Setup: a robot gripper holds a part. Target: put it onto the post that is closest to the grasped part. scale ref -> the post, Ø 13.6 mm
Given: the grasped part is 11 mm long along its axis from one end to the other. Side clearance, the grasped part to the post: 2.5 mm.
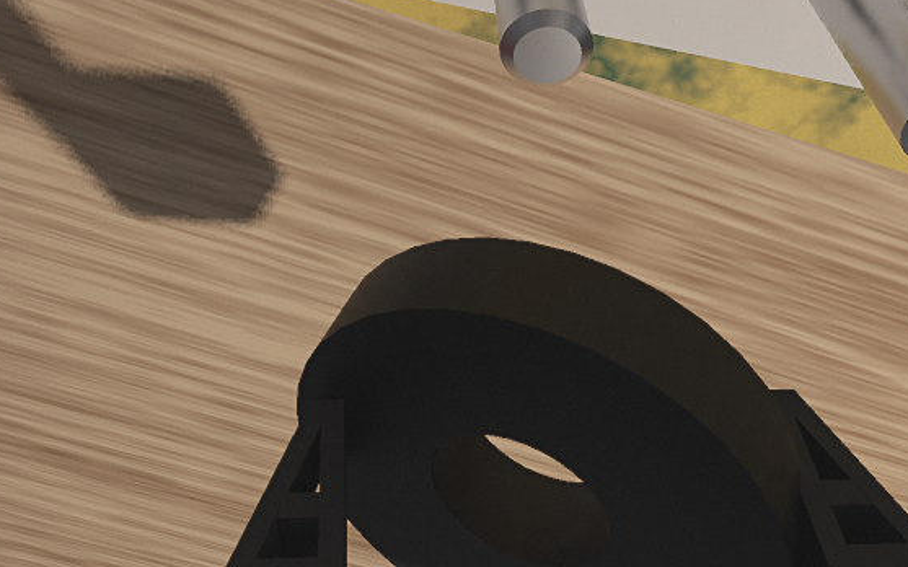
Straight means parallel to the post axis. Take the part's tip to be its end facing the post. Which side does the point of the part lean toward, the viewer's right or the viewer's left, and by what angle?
The viewer's right, 21°
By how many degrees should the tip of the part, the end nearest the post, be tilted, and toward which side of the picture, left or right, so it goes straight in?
21° to the left
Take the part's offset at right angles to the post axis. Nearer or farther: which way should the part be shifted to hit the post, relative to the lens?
Nearer
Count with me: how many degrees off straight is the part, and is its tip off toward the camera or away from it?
6 degrees, away from the camera.
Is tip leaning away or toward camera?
away
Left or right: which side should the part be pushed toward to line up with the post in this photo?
right
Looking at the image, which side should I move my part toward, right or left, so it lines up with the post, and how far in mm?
Right, 5.8 mm
